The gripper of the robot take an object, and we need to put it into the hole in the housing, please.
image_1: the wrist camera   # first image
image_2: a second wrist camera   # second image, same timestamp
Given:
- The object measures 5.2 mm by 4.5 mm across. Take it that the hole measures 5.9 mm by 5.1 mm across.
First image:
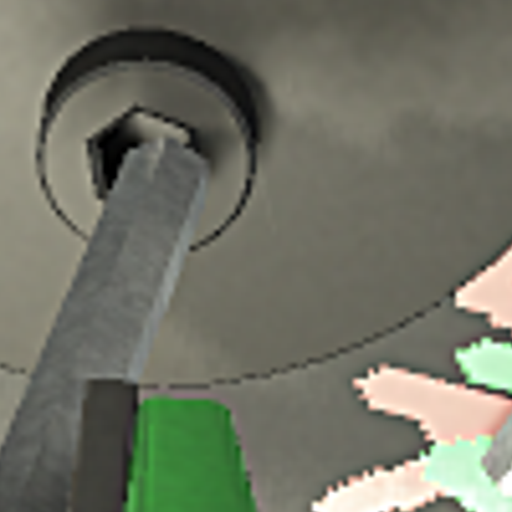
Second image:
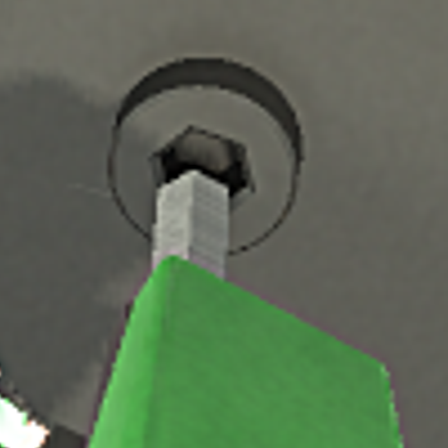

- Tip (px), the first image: [168, 174]
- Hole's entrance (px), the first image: [145, 163]
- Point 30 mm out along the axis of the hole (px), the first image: [112, 438]
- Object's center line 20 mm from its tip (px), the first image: [99, 344]
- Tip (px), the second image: [194, 205]
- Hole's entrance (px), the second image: [202, 175]
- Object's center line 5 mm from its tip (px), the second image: [192, 235]
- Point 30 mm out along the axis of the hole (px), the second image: [157, 419]
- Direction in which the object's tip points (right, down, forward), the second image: [-0.07, -0.46, 0.88]
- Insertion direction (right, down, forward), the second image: [0.00, -0.55, 0.83]
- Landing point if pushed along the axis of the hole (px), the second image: [196, 193]
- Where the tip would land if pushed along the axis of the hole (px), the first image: [169, 160]
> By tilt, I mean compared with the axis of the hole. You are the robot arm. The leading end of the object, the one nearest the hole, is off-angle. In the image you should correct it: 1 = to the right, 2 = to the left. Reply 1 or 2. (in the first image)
2
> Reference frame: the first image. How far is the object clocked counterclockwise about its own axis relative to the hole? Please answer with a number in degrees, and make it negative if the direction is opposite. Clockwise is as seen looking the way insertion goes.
-11
